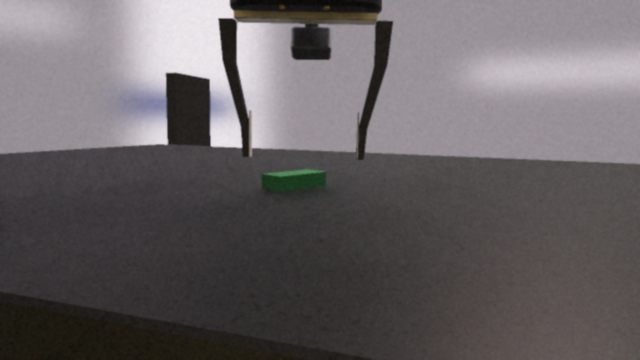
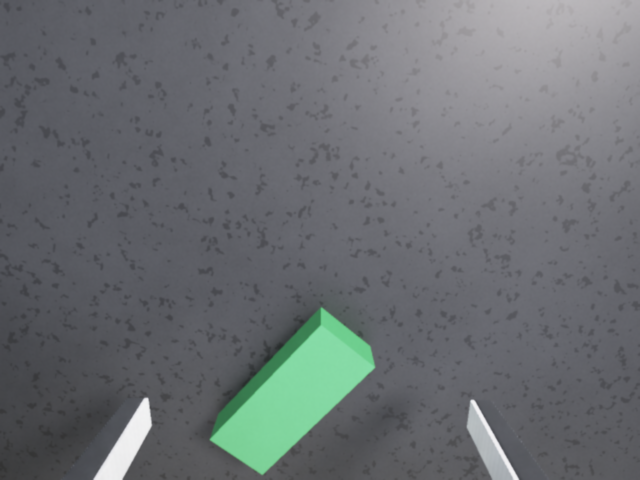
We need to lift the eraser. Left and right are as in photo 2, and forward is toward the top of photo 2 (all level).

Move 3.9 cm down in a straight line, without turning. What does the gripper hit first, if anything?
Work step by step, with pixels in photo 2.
Path of the gripper's tip: [309, 412] to [311, 340]
Height above the table: 2.4 cm to -1.5 cm
After 2.4 cm, a finger hits the table at [446, 353].
Answer: The table
